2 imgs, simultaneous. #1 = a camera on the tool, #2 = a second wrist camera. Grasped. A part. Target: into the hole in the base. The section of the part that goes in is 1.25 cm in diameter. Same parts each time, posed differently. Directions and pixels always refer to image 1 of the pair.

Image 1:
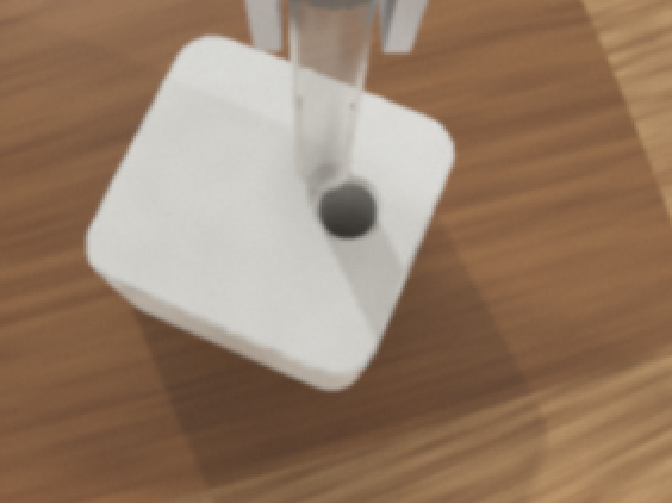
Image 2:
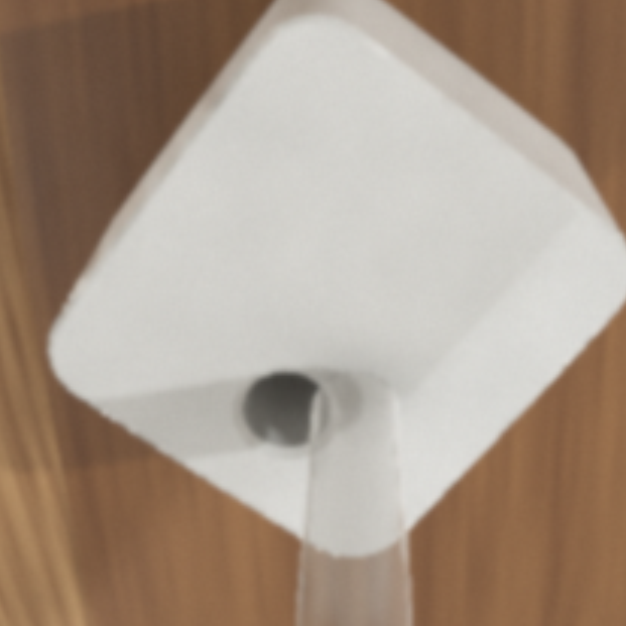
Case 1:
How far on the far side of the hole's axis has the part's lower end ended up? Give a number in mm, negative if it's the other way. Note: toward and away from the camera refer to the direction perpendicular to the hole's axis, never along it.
+8.6
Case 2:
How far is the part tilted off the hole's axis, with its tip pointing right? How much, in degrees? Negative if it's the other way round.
0.0
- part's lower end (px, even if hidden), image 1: (322, 165)
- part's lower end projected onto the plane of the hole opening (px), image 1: (322, 169)

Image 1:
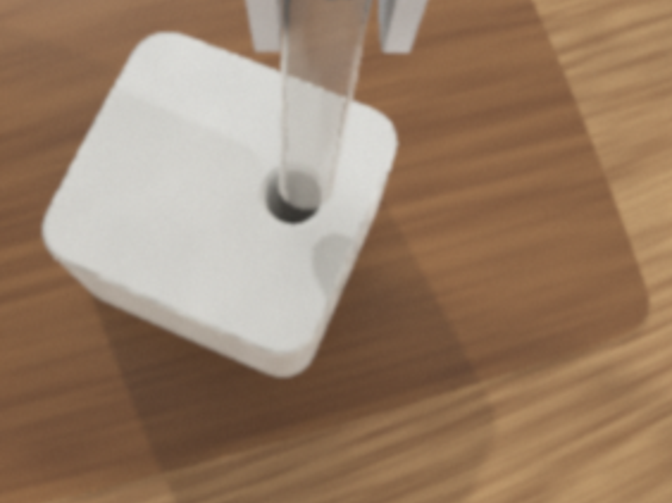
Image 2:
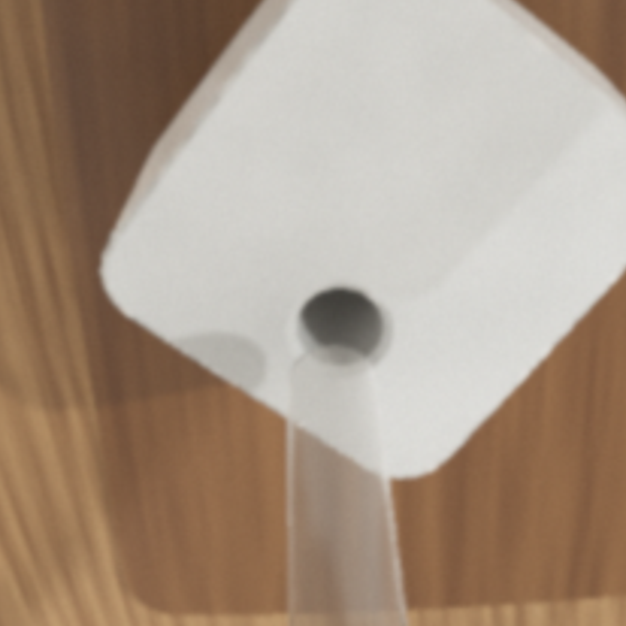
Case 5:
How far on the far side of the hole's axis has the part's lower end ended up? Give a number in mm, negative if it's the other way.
-0.5
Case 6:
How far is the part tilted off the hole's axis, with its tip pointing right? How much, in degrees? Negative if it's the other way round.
-1.2
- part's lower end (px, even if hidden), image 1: (306, 184)
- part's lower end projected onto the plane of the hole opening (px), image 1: (305, 197)
